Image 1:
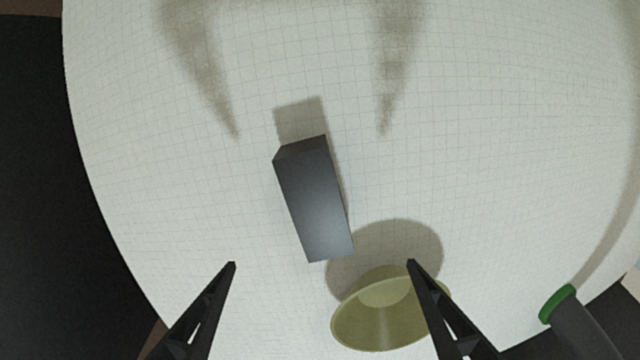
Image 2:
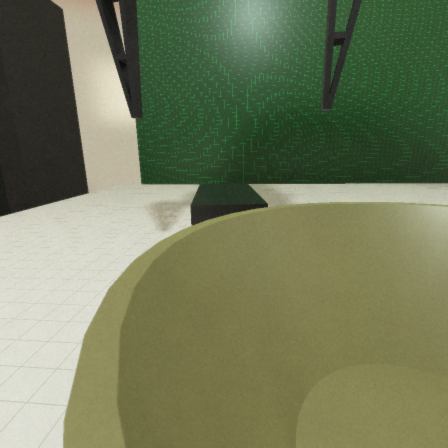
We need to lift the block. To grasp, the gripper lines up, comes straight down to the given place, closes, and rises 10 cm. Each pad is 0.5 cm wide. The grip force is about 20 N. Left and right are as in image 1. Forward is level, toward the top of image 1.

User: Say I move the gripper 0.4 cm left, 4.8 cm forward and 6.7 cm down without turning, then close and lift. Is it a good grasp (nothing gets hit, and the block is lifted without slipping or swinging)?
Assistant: Yes

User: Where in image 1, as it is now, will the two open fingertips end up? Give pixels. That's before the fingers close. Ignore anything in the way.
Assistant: (248, 148) and (382, 146)

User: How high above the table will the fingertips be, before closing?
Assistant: 1.5 cm

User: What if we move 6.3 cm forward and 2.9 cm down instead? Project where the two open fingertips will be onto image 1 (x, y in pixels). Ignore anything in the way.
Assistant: (235, 140) and (406, 137)

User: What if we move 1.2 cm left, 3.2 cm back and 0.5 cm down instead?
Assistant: (229, 294) and (377, 295)
